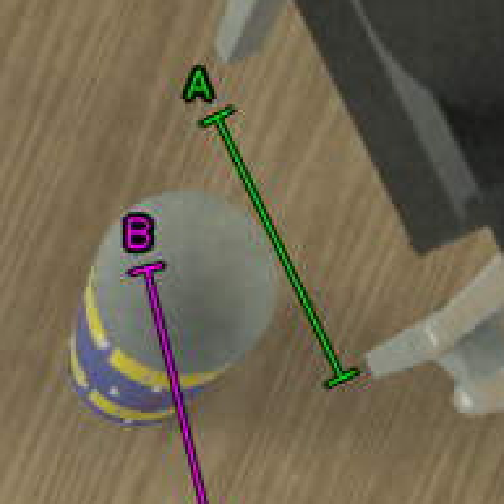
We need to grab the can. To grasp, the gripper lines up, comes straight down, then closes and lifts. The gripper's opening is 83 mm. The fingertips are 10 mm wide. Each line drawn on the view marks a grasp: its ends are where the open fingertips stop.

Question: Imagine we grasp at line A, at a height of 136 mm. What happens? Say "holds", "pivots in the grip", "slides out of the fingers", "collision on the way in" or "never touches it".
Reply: never touches it
